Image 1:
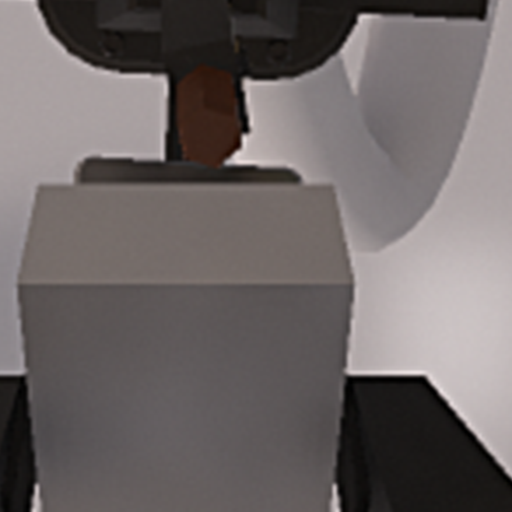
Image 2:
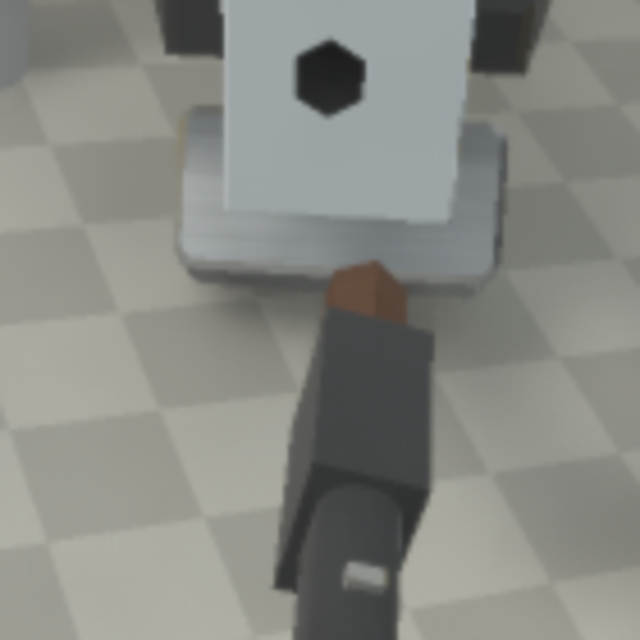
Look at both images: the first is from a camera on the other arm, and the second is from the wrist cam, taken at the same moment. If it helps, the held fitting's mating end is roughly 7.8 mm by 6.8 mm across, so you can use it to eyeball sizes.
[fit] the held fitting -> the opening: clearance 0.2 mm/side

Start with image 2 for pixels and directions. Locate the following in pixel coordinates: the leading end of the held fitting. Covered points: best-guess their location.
(365, 296)
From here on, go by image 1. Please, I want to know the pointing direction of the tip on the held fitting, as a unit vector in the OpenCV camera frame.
[0.02, 0.61, -0.79]
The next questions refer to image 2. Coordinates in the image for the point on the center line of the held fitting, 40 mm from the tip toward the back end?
(346, 602)
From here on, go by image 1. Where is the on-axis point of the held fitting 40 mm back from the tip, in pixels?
(200, 20)
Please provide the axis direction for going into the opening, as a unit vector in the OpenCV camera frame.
[0.00, 0.62, -0.78]
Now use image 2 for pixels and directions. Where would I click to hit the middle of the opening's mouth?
(329, 79)
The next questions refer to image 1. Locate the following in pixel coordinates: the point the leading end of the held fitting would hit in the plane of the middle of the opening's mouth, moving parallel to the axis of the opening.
(217, 301)
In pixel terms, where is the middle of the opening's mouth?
(168, 333)
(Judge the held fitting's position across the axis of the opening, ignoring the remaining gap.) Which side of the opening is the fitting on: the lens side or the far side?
the lens side
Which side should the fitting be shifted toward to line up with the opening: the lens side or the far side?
the far side
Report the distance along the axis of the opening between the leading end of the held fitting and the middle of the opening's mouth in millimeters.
34.1 mm
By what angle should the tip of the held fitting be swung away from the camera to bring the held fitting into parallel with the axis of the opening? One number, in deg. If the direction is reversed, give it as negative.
+1
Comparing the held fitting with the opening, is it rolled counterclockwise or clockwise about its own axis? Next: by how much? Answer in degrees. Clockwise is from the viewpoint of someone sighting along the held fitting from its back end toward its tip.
clockwise, 12°
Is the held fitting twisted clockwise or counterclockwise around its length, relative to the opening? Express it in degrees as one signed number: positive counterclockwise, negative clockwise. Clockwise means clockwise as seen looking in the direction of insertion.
-12
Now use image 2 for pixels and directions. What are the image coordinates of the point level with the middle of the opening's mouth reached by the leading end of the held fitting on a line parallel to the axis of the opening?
(370, 115)
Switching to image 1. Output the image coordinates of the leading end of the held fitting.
(210, 138)
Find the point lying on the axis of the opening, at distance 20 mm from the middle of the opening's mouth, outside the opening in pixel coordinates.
(170, 227)
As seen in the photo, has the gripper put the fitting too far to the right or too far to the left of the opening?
It has put it too far to the right.
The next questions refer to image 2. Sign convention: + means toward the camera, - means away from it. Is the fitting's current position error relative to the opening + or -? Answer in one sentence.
The error is -.
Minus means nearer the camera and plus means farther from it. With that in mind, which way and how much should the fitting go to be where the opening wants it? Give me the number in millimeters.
-3.5 mm
